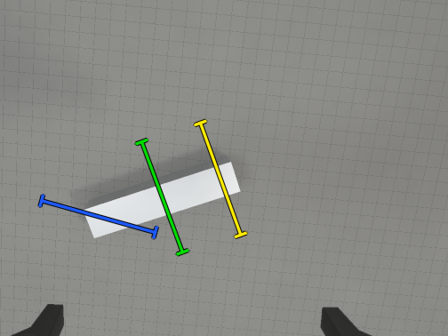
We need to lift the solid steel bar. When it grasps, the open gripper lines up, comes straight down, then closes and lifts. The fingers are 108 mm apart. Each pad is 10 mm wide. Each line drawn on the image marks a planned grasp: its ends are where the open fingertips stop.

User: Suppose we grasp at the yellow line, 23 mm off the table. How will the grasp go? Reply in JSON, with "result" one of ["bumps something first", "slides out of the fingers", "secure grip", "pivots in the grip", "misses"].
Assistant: {"result": "pivots in the grip"}
